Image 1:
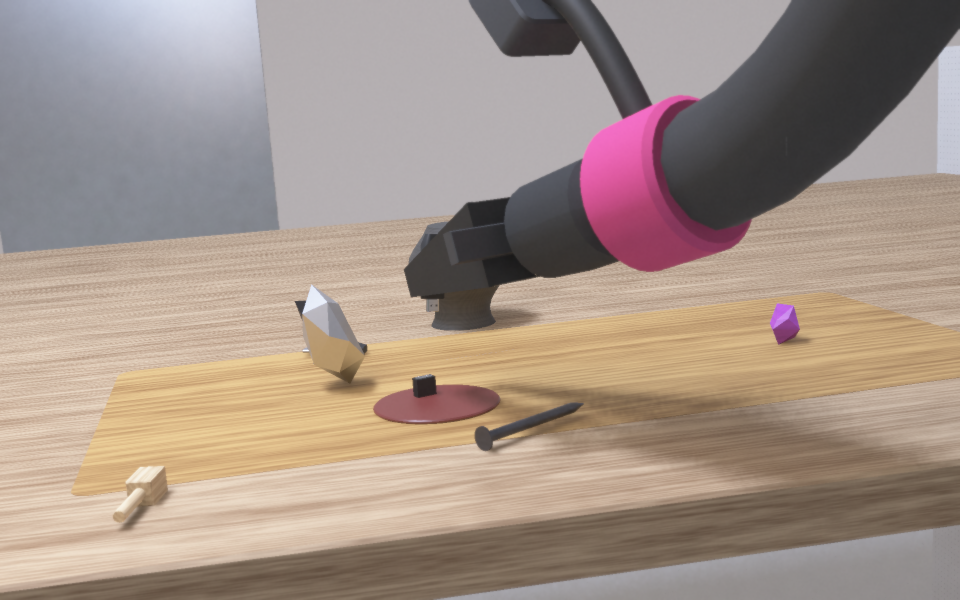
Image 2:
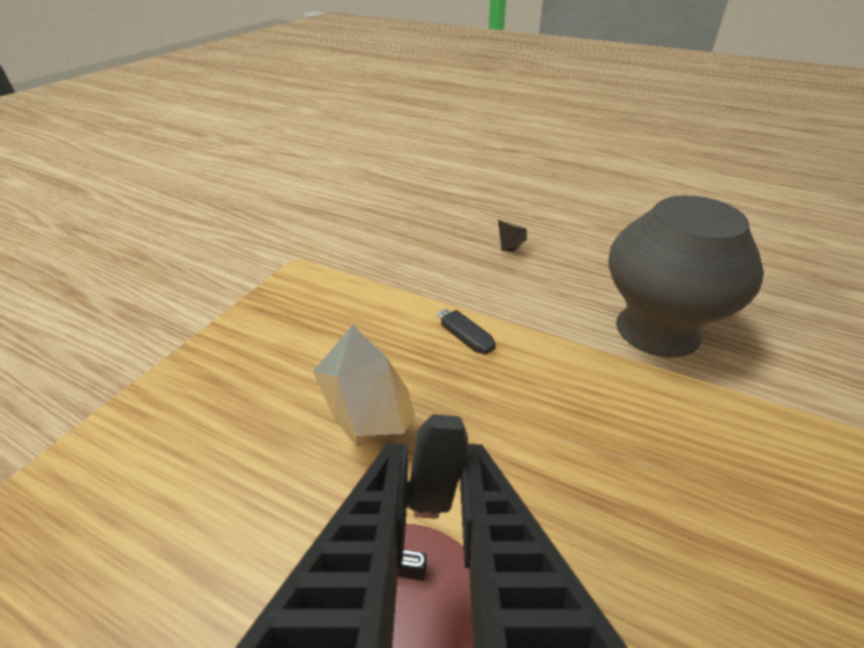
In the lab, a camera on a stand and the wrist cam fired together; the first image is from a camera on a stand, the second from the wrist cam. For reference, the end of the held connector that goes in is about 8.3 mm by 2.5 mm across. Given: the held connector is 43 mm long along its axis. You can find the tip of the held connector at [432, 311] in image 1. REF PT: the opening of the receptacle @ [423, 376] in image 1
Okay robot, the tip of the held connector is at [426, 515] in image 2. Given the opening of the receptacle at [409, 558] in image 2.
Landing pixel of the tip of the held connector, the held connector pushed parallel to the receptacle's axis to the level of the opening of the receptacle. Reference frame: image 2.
[428, 567]
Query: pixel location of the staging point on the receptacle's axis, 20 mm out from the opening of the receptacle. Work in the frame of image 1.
[421, 341]
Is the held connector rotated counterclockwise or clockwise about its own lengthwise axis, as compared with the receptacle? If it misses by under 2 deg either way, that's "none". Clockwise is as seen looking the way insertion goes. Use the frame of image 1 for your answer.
counterclockwise
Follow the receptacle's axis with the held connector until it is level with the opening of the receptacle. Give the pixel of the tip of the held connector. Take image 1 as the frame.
[437, 374]
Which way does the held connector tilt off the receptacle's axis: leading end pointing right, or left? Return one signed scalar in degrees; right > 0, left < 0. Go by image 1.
-4.6
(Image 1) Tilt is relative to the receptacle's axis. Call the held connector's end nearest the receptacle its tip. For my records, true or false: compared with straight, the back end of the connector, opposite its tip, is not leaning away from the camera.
False
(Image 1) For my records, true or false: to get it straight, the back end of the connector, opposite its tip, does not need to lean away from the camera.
True
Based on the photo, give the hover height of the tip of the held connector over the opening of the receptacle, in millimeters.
36
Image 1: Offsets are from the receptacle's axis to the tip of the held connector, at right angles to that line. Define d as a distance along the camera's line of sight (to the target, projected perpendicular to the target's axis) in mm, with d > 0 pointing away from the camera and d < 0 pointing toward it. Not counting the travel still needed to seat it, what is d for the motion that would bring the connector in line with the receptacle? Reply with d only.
-2
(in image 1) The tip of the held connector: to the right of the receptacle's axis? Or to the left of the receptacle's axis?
right
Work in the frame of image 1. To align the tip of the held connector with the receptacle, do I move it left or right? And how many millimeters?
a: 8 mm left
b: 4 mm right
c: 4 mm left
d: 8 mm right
a
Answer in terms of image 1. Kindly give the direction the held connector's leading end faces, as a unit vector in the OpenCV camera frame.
[-0.01, 1.00, 0.06]
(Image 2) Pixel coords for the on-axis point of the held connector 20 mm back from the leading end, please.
[434, 475]
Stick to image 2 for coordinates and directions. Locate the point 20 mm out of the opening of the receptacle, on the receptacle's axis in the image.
[406, 530]
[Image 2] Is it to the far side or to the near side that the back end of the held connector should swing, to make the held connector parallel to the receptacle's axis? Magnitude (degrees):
2.5 deg to the near side
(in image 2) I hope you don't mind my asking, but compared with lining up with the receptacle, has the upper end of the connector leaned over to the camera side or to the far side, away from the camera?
Far side
